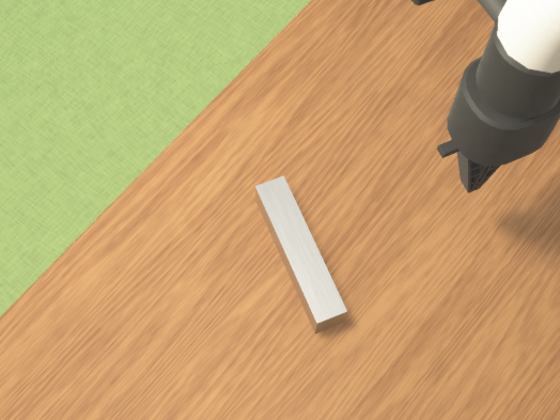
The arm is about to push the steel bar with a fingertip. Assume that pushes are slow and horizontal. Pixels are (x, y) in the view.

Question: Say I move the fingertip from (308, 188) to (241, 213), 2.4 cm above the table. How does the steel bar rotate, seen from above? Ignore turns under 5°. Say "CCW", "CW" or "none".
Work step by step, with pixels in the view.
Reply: In the view, it goes mostly left.
The center of mass is at (299, 253).
The push's line passes above the center of mass.
Pushing left, above the center of mass, turns it counterclockwise.
Answer: CCW
